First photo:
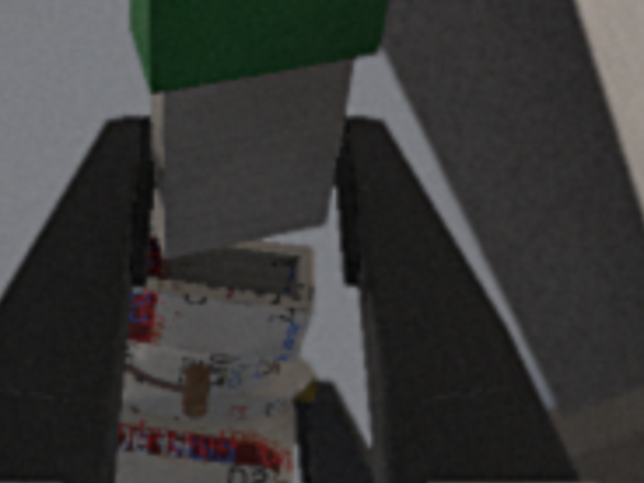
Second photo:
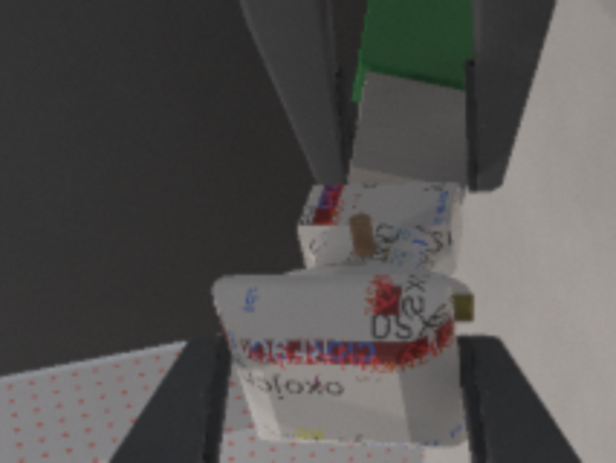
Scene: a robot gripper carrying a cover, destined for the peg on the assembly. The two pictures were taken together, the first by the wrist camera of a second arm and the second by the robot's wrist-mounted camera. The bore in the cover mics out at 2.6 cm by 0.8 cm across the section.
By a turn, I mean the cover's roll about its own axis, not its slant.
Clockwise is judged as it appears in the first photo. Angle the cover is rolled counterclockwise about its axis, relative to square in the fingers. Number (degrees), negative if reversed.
-9
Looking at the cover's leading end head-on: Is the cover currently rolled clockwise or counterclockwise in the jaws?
clockwise
